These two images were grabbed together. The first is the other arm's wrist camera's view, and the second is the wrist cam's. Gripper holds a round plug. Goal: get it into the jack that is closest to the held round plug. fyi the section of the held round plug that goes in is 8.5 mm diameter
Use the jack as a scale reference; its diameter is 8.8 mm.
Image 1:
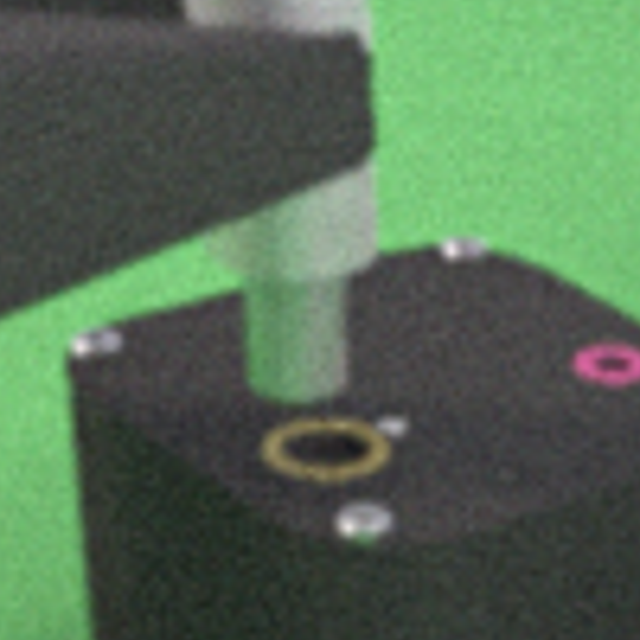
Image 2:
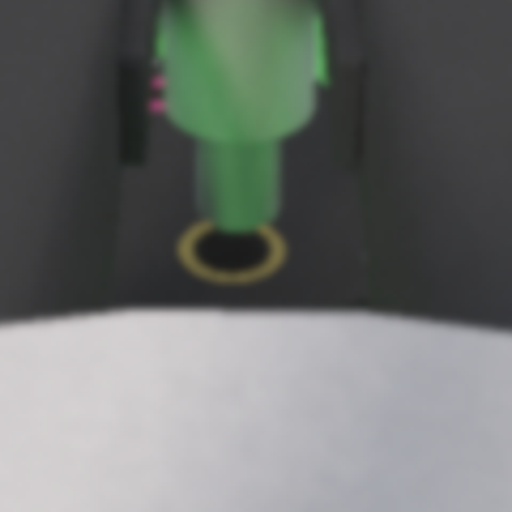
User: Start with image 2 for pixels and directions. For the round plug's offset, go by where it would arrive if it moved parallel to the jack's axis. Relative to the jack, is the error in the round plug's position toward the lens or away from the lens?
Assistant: Toward the lens
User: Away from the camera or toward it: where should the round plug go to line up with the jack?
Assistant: Away from it
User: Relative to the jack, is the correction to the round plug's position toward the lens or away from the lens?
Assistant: Away from the lens
